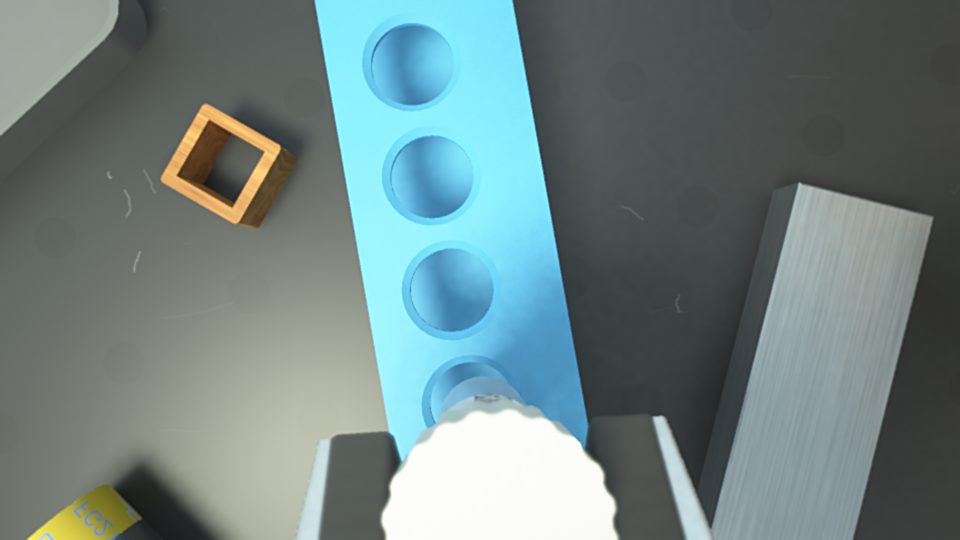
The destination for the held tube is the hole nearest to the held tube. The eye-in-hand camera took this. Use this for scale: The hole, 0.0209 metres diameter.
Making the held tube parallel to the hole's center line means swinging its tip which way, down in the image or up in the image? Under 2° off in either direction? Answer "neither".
Up
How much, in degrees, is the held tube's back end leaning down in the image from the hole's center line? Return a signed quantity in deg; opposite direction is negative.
-3.9
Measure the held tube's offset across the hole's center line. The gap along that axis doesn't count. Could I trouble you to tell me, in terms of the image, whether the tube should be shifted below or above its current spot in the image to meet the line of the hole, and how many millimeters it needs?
Above, 1.0 mm
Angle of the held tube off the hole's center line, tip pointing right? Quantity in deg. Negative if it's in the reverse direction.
-1.1
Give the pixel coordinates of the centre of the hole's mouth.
(471, 405)
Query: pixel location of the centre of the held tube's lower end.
(483, 420)
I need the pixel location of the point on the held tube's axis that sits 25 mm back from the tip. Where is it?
(486, 441)
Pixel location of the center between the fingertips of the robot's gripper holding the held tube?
(492, 449)
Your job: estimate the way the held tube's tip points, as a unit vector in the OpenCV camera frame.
[-0.01, 0.08, 1.00]
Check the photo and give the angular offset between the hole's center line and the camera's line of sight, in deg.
11.4
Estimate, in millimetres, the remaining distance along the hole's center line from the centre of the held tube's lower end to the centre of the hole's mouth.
Can't tell exactly from nearly end-on: about 1 to 18 mm. A side view would settle it.
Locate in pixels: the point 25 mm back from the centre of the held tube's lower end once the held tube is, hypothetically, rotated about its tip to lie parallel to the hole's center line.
(484, 450)
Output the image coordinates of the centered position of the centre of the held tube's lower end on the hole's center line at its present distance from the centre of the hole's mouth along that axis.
(471, 415)
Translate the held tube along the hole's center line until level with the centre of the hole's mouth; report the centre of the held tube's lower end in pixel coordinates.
(483, 409)
